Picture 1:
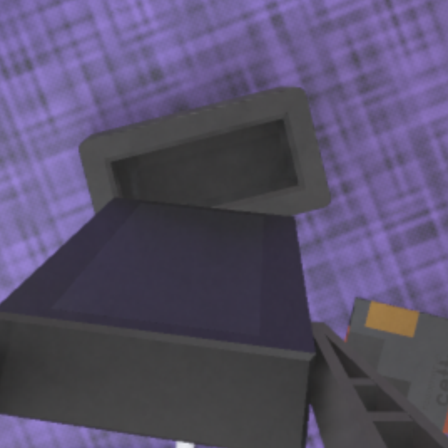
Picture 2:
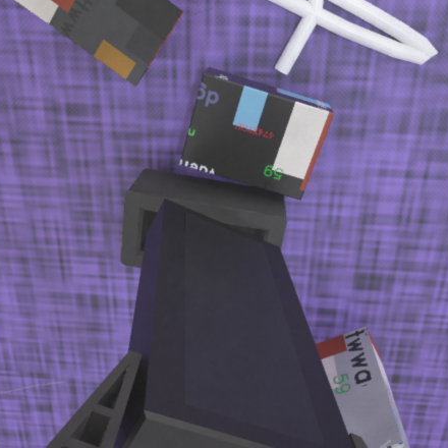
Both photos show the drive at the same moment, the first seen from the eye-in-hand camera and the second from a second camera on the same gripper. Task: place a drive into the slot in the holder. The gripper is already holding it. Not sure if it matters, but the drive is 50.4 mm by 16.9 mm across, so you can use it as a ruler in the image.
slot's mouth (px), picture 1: (205, 174)
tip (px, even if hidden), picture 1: (200, 235)
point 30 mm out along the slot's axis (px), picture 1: (212, 187)
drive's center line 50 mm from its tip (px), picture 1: (180, 290)
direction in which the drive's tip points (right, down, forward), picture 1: [0.15, -0.09, 0.98]
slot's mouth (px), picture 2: (201, 242)
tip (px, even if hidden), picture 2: (214, 239)
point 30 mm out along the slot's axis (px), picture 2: (191, 279)
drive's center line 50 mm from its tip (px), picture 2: (223, 321)
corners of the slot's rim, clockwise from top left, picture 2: (142, 211), (265, 231), (257, 272), (139, 252)
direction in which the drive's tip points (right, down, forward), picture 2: [-0.09, -0.40, 0.91]
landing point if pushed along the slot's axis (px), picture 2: (218, 217)
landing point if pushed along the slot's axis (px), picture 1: (196, 222)
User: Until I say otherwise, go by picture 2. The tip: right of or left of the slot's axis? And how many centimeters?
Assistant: right, 0.51 cm
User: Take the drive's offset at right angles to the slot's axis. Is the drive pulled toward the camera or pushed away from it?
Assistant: pulled
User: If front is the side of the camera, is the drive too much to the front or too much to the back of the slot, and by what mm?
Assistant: Too much to the front, 14.1 mm.
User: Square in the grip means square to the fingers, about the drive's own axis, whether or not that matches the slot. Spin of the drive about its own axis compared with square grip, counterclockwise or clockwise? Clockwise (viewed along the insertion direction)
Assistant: clockwise
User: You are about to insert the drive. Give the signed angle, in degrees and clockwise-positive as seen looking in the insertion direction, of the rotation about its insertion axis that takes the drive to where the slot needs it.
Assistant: -18.8°
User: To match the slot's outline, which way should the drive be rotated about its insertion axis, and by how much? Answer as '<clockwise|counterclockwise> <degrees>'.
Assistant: counterclockwise 18.8
